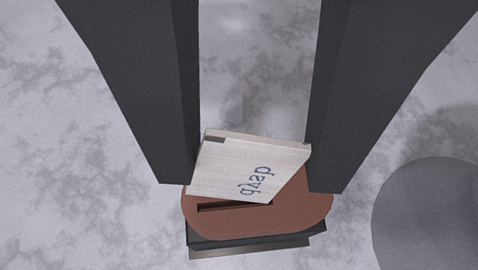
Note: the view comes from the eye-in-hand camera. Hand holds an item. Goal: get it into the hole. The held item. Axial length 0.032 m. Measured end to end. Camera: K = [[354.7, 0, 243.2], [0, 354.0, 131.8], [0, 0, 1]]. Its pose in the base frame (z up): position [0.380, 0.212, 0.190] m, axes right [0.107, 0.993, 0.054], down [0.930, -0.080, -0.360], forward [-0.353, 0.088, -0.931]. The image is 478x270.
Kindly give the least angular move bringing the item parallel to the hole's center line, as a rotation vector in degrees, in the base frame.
[14, 10, 0]
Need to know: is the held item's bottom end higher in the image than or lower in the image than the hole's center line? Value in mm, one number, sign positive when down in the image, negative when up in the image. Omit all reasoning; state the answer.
0.3
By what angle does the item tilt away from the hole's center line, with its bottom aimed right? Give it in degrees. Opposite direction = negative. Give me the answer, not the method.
-12.3
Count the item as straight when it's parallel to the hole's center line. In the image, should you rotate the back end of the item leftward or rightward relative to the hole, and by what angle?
Leftward, 12.3°
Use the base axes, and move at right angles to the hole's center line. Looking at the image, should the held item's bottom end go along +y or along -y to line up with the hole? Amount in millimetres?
2.7 mm +y
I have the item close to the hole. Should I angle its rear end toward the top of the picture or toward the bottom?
Bottom
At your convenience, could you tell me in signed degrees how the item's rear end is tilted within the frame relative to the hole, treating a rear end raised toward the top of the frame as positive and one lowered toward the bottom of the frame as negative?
+11.1°
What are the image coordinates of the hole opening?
(235, 203)
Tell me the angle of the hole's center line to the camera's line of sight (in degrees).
9.9
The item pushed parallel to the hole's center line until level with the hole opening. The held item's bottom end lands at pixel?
(226, 204)
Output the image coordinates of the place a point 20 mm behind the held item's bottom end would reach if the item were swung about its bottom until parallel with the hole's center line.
(228, 179)
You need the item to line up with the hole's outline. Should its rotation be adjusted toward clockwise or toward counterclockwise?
It should be adjusted toward counterclockwise.
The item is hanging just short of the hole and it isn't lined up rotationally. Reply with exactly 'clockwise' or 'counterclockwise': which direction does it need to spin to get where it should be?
counterclockwise
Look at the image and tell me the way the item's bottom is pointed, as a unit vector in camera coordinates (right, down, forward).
[-0.26, 0.52, 0.81]
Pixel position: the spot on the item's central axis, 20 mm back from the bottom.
(246, 164)
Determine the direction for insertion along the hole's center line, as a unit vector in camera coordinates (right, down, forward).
[-0.05, 0.36, 0.93]
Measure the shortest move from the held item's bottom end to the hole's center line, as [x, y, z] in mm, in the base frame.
[-0.1, 2.7, 0.0]
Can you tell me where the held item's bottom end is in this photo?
(227, 195)
